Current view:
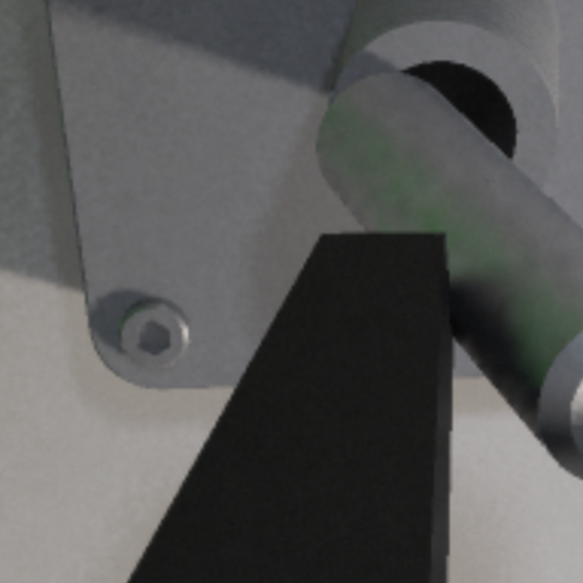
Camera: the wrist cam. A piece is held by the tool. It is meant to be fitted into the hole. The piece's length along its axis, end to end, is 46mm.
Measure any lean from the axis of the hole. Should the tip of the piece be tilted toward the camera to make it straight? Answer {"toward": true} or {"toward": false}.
{"toward": true}

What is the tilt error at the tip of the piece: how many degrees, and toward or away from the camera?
5° away from the camera
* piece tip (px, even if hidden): [381, 136]
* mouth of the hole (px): [441, 133]
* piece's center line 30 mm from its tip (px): [530, 296]
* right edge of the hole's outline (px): [515, 147]
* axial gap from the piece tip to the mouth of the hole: 1.4 mm
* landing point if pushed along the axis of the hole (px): [382, 130]
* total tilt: 20 degrees
